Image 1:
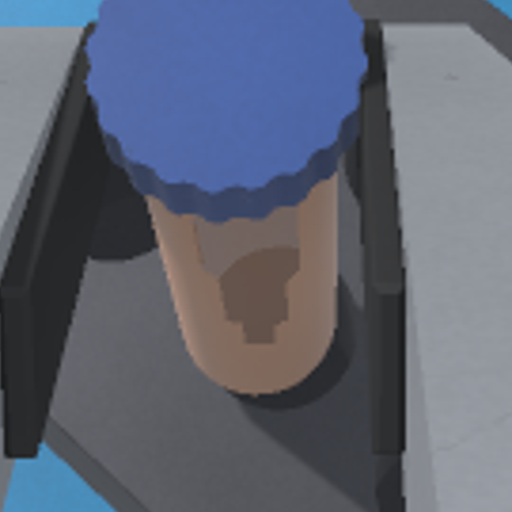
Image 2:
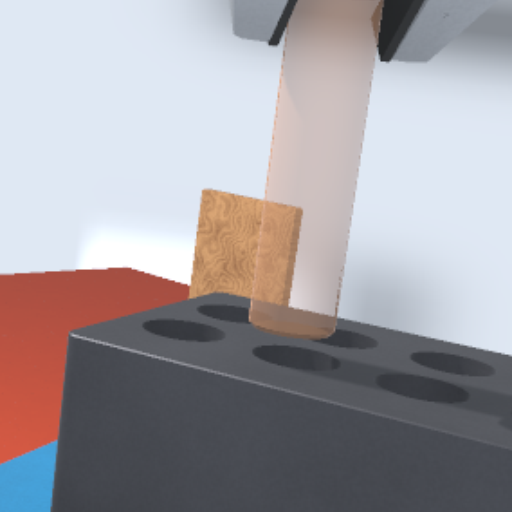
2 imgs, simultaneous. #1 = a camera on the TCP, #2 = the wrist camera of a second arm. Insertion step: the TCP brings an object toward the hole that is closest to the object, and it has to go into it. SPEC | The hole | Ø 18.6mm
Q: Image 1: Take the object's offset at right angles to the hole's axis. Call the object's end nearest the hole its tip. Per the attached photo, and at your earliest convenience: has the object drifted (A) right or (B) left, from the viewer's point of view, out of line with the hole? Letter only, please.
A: B
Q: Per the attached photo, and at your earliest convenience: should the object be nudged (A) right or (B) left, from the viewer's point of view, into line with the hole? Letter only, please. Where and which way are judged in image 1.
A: A
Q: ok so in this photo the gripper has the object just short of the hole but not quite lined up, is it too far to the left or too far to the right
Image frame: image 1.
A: too far to the left
